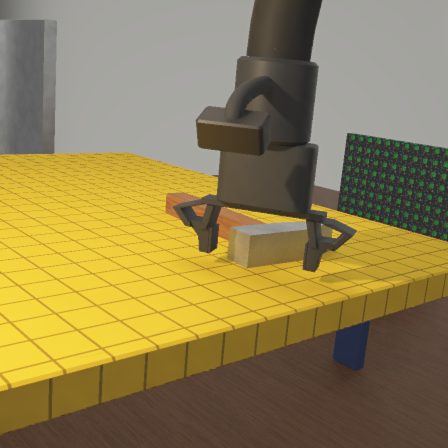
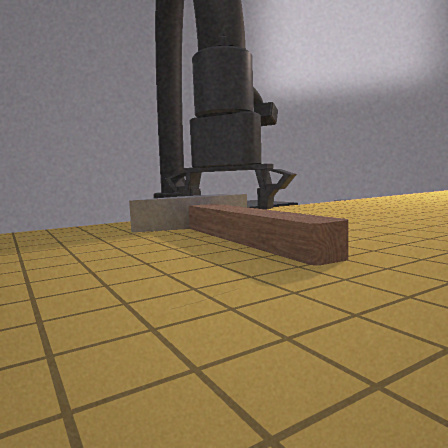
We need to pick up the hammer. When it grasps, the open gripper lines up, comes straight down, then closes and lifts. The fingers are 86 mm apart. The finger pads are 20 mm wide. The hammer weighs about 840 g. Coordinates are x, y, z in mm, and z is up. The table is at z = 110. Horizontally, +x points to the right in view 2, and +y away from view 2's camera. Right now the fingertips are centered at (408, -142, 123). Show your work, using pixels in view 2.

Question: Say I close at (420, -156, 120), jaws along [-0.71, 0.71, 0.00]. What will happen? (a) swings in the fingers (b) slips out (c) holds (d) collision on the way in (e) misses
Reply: Open fingertips: (213, 210) and (267, 213)
Their height above the table: 10 mm
Way in: clear.
The fingers overlap it by 21 mm from their tips.
They meet a corner or a slope.
That's too steep for friction to hold.
Answer: b
